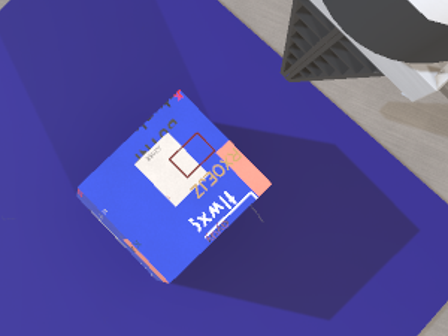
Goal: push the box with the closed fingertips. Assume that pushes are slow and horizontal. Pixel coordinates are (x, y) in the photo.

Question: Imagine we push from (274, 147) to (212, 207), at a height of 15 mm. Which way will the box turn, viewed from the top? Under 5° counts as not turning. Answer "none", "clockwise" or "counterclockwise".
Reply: clockwise
